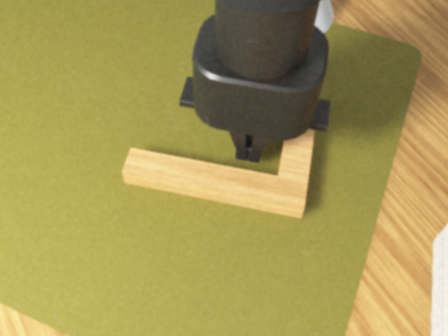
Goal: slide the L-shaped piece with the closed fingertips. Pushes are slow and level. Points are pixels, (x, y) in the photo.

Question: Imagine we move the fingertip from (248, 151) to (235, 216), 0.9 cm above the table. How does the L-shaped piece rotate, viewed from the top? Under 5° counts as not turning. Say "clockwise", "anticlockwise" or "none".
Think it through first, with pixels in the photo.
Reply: In the photo, it goes mostly down.
The center of mass is at (246, 165).
The push's line passes through the center of mass.
Pushing down, through the center of mass, slides it with almost no turn.
Answer: none
